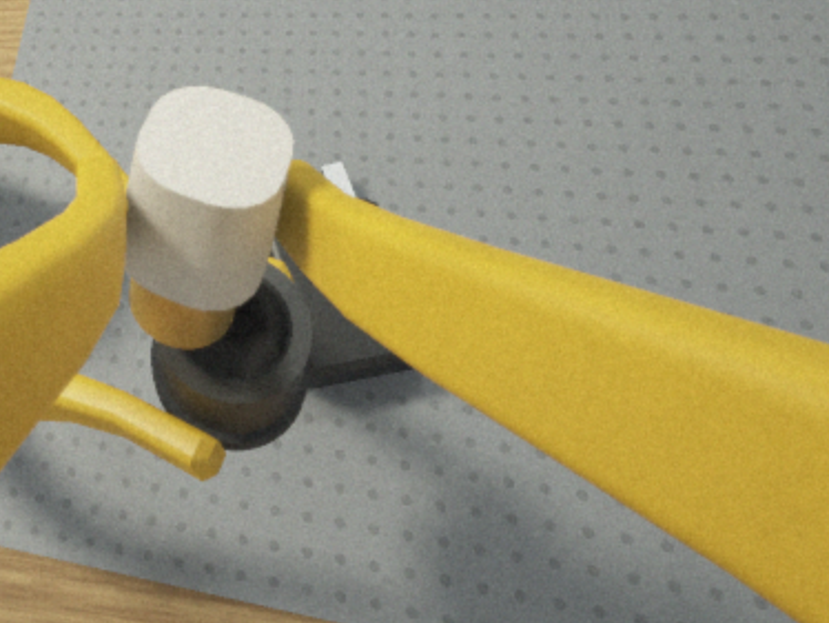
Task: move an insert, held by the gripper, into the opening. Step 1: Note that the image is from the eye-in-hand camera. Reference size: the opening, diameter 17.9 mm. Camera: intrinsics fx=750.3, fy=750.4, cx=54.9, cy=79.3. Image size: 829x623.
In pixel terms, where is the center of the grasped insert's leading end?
[180, 301]

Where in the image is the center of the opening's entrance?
[230, 321]

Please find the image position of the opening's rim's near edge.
[232, 377]

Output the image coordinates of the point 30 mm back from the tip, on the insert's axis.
[206, 179]

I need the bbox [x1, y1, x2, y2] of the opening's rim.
[175, 270, 287, 378]

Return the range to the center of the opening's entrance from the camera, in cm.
13.2 cm

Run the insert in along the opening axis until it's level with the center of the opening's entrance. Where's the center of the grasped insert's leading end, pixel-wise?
[182, 324]

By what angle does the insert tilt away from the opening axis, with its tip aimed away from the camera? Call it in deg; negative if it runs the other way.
-8

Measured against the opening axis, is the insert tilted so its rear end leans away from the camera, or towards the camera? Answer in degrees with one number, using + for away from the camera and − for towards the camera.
8

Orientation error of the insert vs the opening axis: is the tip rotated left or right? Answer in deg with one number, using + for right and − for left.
-8
